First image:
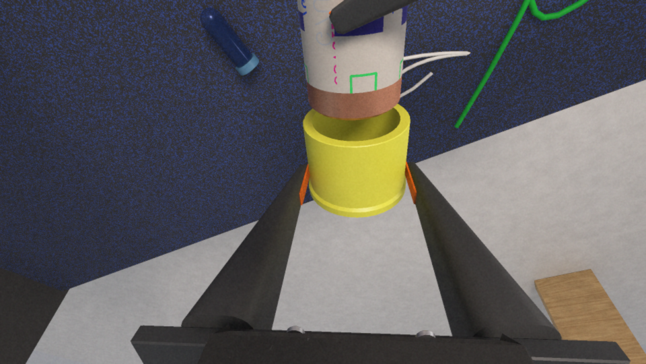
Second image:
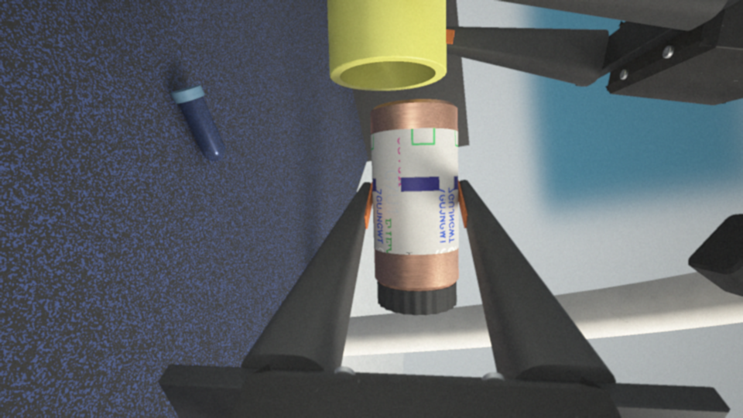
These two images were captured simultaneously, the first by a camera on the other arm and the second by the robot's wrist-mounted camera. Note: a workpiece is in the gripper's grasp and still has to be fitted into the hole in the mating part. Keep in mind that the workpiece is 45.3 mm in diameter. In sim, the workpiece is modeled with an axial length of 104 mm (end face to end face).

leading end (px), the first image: [353, 100]
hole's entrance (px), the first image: [355, 117]
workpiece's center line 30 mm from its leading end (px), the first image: [352, 37]
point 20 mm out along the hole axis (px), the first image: [354, 83]
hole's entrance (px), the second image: [387, 76]
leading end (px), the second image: [413, 108]
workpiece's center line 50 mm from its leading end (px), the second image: [414, 202]
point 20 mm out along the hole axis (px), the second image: [388, 115]
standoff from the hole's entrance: 17 mm
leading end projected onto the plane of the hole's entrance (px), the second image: [412, 75]
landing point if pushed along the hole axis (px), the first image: [354, 129]

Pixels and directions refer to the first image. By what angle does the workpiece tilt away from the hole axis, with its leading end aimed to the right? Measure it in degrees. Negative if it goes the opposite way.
-0.2

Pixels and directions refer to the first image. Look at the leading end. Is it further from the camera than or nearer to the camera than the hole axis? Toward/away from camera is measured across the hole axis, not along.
nearer

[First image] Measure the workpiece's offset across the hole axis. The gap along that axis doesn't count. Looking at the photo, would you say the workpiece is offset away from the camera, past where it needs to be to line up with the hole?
No

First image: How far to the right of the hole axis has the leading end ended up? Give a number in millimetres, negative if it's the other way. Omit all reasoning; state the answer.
-1
